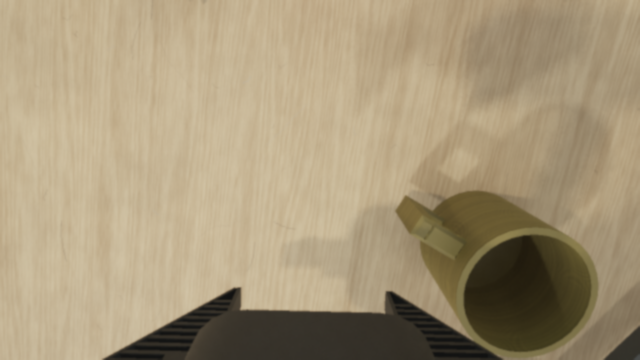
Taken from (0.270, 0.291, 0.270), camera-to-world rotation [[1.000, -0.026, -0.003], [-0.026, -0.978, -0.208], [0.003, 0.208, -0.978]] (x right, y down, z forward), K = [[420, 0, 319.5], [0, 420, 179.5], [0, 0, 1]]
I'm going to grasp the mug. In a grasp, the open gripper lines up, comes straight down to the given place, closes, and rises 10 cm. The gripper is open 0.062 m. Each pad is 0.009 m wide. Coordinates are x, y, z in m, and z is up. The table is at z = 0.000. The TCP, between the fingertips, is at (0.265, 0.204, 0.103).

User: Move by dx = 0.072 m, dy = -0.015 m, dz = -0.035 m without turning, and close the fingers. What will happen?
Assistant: It's held firmly, and lifts cleanly.
